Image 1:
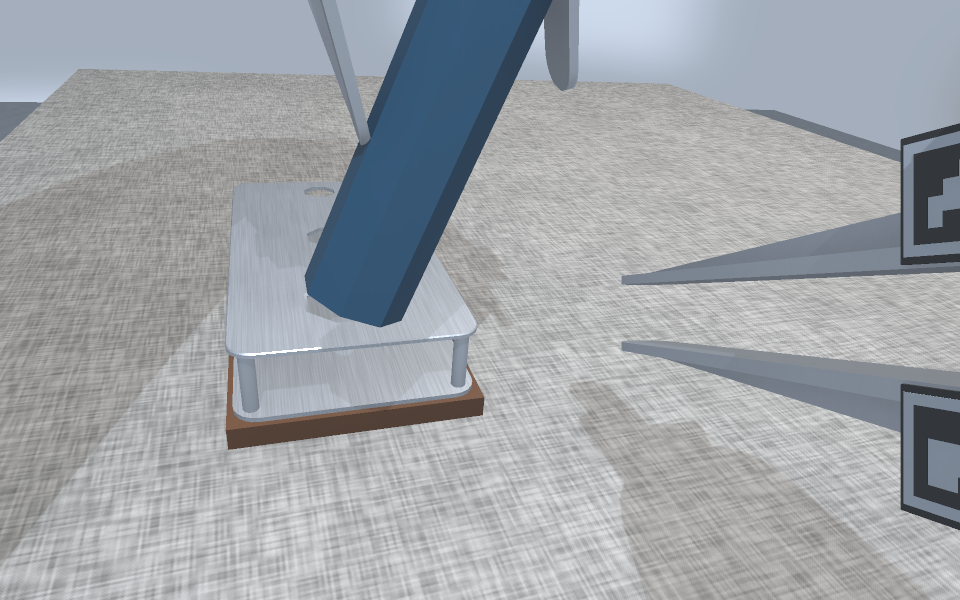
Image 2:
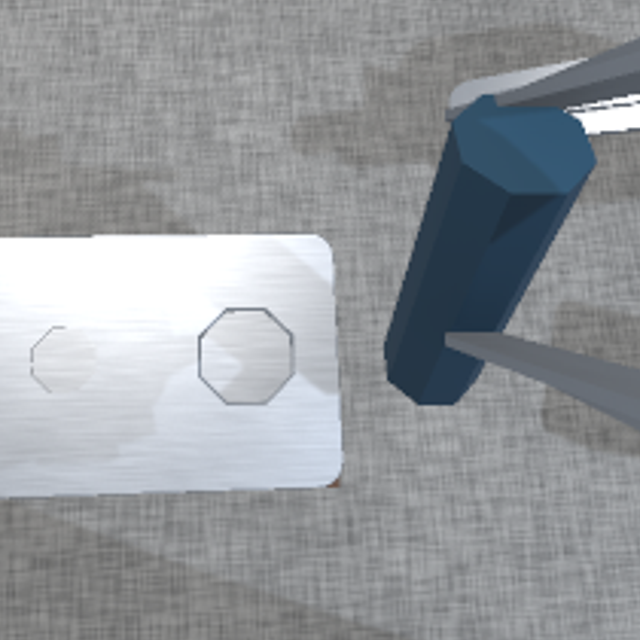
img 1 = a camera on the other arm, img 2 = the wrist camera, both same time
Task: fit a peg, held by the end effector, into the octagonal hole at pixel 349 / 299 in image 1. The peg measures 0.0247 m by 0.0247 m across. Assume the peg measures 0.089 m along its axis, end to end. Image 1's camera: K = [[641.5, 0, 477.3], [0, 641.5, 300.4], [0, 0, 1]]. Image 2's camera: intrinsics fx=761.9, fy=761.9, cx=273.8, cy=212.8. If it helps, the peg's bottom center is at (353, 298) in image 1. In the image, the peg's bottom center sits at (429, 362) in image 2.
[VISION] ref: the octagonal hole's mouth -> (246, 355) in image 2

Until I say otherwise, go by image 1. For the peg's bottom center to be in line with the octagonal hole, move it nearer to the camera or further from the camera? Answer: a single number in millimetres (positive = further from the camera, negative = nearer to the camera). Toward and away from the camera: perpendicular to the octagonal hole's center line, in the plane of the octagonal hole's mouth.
50
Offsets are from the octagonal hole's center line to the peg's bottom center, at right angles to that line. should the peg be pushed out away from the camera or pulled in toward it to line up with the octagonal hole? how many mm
pushed out away from the camera, 50 mm
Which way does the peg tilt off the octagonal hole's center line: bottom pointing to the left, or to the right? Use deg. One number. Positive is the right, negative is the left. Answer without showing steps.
-22
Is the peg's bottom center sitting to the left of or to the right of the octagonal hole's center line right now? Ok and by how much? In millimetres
1 mm right
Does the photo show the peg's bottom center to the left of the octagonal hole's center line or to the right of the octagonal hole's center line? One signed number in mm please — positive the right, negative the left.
1
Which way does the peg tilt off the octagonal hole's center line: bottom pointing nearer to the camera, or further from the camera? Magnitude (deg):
4 deg nearer
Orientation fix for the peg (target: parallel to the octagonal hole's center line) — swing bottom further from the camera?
Yes
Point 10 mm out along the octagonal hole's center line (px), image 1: (349, 272)
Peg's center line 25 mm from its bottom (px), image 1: (391, 210)
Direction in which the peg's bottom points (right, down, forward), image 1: [-0.43, 0.85, 0.31]
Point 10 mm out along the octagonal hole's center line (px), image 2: (246, 352)
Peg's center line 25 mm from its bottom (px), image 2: (448, 317)
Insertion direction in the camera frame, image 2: [-0.06, 0.26, 0.96]
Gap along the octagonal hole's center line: 27 mm
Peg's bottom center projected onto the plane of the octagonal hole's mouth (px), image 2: (407, 369)
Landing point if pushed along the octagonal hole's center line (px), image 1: (354, 386)
